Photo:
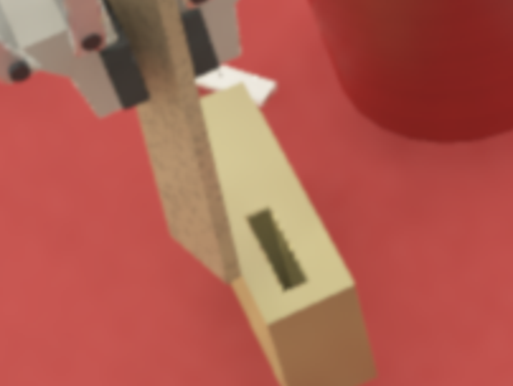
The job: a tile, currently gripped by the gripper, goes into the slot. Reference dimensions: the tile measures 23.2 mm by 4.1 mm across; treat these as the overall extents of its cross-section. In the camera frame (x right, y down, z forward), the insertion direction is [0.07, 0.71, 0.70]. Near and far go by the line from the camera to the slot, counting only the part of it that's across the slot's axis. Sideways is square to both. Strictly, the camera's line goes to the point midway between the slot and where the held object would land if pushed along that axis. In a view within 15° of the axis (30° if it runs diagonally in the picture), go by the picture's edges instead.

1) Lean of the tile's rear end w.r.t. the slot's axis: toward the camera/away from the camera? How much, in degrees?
6 degrees away
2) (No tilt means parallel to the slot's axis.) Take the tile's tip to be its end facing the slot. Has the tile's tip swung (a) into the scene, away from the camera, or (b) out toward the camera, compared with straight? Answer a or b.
b
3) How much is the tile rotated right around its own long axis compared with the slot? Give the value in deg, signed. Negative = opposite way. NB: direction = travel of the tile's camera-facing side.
17
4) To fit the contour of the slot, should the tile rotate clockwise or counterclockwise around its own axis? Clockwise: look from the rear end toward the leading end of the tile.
Clockwise
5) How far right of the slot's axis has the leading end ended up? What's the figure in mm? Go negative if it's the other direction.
-16
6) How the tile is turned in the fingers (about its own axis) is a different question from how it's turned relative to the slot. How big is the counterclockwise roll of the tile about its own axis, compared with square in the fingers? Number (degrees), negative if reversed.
17
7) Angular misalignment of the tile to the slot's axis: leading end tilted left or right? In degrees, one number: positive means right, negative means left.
-3
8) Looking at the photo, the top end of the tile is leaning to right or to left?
right
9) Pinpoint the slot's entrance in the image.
[276, 248]
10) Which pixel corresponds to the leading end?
[206, 255]
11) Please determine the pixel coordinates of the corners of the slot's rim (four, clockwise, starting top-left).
[245, 217], [268, 207], [307, 280], [284, 291]
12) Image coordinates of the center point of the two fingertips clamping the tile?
[157, 58]
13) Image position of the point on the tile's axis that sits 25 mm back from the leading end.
[186, 179]
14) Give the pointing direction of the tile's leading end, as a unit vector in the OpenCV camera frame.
[0.06, 0.79, 0.61]
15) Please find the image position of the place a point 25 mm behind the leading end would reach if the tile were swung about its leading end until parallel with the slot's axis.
[183, 189]
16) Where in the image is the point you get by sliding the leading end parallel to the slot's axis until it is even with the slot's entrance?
[207, 258]
